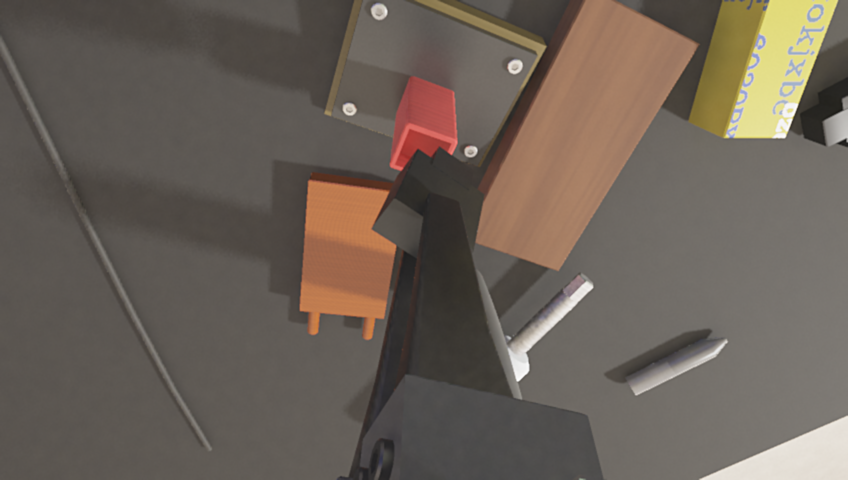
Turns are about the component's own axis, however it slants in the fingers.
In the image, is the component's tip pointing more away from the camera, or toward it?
away
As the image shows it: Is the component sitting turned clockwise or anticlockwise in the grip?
clockwise
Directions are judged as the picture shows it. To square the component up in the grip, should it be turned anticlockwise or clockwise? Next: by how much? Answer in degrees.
anticlockwise, 11.6 degrees
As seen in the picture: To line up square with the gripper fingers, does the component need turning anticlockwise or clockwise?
anticlockwise
